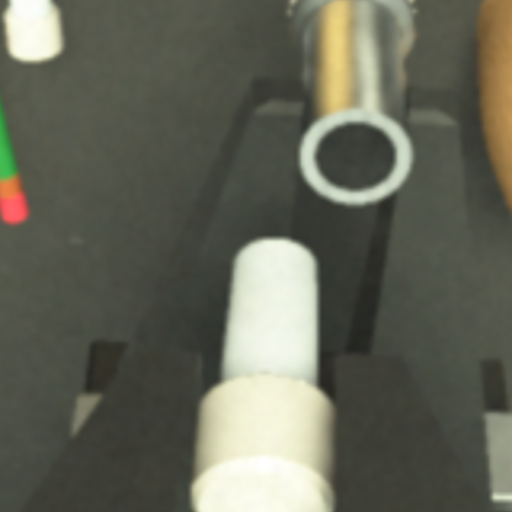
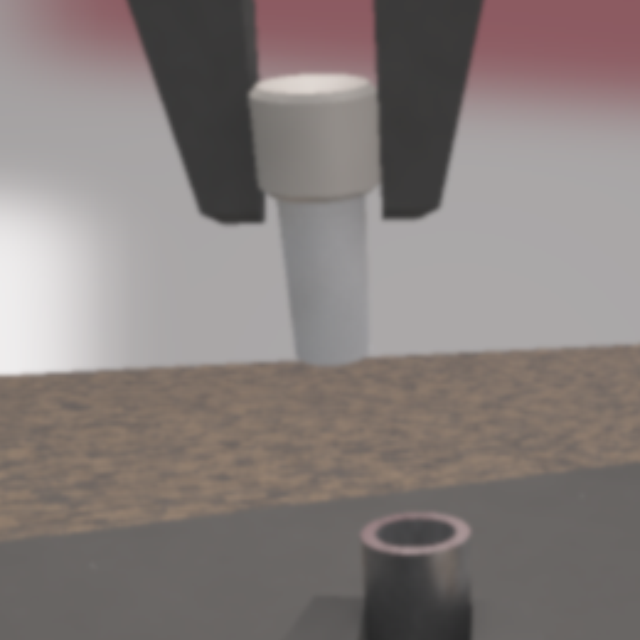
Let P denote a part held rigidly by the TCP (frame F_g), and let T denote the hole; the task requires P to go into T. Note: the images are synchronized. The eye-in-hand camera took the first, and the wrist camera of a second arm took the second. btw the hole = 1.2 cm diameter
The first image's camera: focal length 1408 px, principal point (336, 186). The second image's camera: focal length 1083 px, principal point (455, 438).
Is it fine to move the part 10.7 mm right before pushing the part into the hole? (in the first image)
No. Swing the part's back end 10 deg towards the camera, pivoting on its leading end. Then make that move, and guide it straight in.
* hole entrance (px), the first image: (355, 157)
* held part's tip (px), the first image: (275, 267)
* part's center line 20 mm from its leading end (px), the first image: (268, 392)
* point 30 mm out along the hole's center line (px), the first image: (359, 284)
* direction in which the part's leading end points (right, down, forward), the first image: [0.01, -0.69, 0.72]
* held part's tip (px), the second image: (332, 351)
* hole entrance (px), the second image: (415, 532)
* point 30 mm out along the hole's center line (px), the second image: (408, 330)
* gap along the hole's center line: 27.3 mm
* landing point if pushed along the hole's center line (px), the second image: (342, 534)
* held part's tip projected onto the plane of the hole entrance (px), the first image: (281, 153)

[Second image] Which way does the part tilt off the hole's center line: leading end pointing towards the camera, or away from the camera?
away
